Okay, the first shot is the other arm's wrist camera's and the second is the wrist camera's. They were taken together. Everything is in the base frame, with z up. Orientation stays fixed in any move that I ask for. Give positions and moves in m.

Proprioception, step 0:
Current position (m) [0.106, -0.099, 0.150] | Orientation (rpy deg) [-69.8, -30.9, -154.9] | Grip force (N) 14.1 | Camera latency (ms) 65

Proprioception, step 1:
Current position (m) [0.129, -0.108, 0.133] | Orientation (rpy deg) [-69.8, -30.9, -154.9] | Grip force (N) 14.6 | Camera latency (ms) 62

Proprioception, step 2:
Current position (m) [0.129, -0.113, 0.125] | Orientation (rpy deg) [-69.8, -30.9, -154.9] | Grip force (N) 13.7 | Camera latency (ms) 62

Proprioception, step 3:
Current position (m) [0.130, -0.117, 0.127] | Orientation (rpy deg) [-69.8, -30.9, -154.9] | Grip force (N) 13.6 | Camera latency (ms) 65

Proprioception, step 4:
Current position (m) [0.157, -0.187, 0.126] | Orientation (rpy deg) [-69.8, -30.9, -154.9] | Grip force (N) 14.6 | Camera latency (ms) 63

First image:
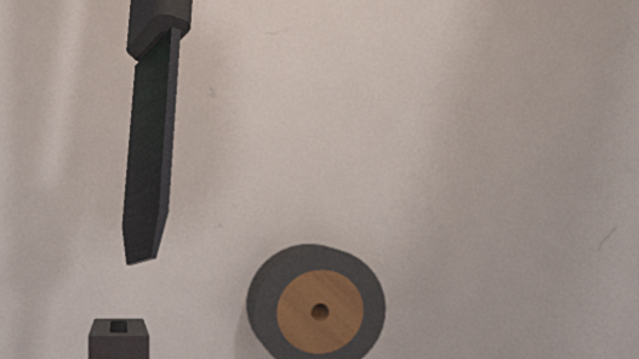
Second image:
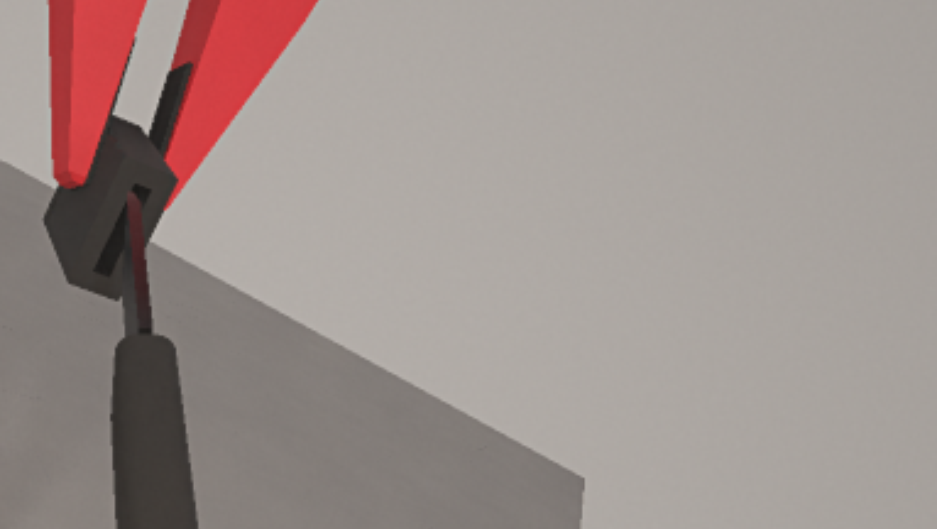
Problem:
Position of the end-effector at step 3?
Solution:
[0.130, -0.117, 0.127]
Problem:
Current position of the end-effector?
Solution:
[0.157, -0.187, 0.126]
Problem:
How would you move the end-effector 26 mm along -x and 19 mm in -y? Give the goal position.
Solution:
[0.131, -0.206, 0.126]
